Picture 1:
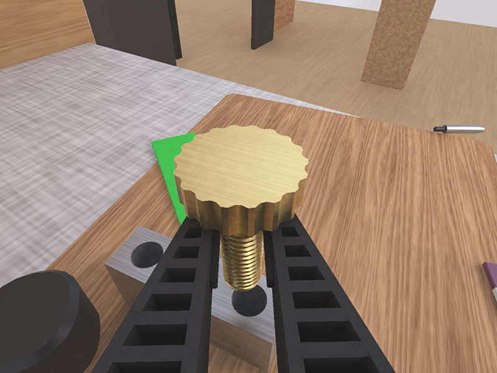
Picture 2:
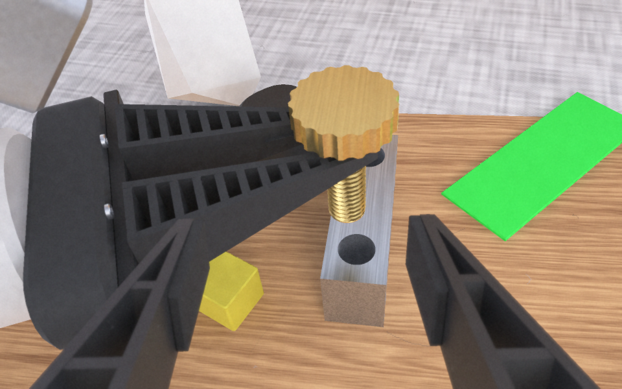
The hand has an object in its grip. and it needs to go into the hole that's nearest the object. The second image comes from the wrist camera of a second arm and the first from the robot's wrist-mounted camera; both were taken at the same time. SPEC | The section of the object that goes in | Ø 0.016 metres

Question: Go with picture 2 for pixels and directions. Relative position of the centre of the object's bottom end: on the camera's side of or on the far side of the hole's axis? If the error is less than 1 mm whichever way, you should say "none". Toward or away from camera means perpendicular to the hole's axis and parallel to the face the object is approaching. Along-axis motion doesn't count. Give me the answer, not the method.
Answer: far side
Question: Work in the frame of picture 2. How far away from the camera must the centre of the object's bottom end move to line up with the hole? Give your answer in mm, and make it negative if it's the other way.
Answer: -2.3
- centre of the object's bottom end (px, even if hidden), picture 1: (242, 274)
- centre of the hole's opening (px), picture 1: (249, 299)
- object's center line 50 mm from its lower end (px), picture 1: (241, 186)
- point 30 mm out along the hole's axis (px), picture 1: (250, 263)
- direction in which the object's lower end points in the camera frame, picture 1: [-0.01, 0.74, 0.67]
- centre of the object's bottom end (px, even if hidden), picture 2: (347, 209)
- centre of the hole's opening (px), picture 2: (356, 249)
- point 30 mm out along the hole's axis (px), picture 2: (355, 207)
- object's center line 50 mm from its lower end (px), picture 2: (344, 121)
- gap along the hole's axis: 26.0 mm
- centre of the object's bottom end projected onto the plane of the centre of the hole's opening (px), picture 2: (348, 245)
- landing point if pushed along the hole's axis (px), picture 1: (242, 304)
